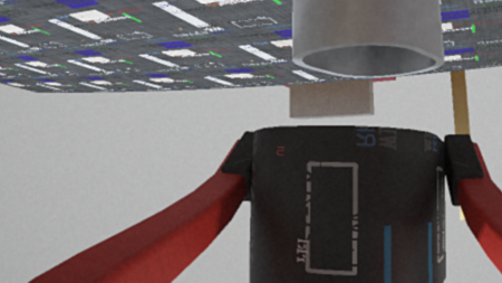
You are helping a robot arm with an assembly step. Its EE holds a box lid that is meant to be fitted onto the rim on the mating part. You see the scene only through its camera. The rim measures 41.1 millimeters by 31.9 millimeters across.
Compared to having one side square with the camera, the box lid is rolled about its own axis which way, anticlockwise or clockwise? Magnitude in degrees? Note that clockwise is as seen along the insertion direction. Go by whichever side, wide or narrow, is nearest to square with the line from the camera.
anticlockwise, 17°

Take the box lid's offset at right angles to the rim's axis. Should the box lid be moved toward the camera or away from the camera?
away from the camera

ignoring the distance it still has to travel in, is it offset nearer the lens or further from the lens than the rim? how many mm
nearer the lens, 7.7 mm

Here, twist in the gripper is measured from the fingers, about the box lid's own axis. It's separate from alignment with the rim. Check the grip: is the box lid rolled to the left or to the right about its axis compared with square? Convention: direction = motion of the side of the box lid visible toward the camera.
left

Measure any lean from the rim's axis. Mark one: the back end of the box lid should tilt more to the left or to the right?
right

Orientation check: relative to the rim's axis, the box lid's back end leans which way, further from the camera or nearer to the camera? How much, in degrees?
nearer, 4°

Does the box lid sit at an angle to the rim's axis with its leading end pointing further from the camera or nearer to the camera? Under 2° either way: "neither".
further

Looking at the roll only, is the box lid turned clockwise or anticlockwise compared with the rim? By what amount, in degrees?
clockwise, 16°
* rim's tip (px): (371, 63)
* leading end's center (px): (353, 140)
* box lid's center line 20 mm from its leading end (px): (352, 229)
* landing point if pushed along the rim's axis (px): (351, 57)
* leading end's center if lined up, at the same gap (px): (375, 141)
